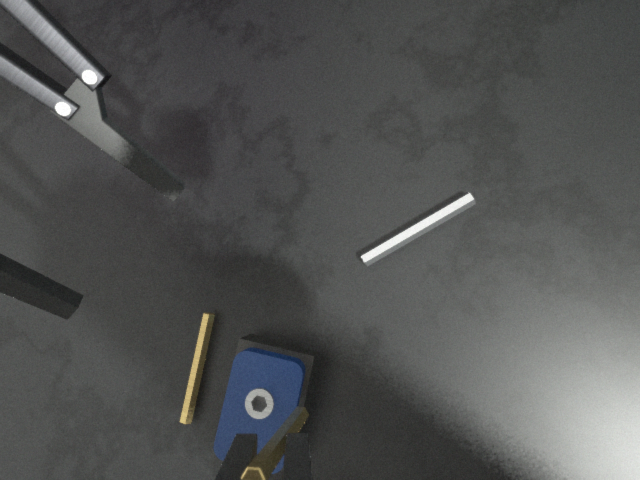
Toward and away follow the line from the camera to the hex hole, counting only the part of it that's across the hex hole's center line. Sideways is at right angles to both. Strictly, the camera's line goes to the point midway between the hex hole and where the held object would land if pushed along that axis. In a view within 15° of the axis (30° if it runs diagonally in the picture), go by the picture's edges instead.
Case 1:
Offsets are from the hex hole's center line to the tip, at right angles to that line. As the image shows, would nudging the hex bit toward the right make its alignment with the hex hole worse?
Yes
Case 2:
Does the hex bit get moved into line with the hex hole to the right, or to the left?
left
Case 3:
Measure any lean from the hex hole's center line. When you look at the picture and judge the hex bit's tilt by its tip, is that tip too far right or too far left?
The tip is too far right.
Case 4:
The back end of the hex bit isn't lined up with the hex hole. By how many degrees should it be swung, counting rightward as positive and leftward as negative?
+5.2°
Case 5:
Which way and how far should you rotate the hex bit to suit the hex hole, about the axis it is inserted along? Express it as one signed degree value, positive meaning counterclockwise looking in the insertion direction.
-11.4°
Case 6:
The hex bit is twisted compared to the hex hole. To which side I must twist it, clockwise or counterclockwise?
Clockwise
